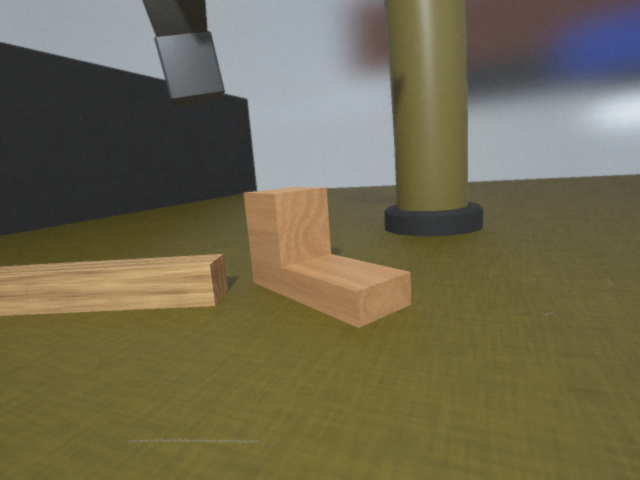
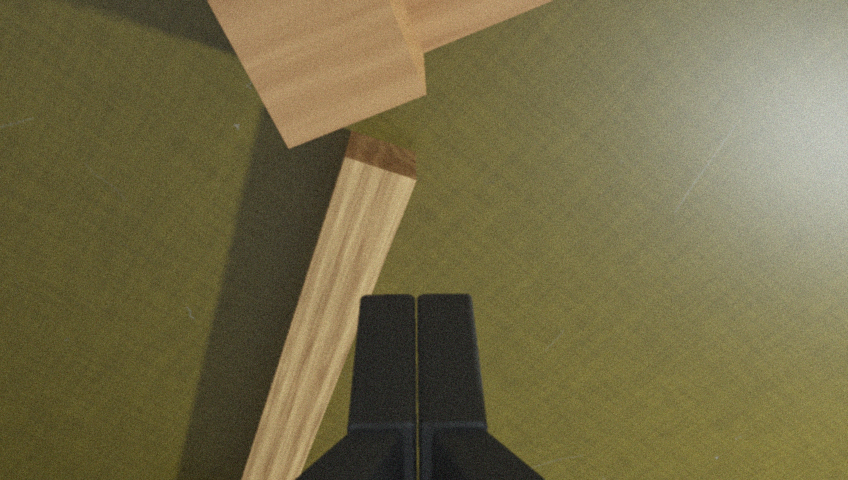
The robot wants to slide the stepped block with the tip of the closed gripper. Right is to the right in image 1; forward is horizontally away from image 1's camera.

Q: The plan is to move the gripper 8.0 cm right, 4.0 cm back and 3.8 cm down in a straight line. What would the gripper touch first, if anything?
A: Nothing
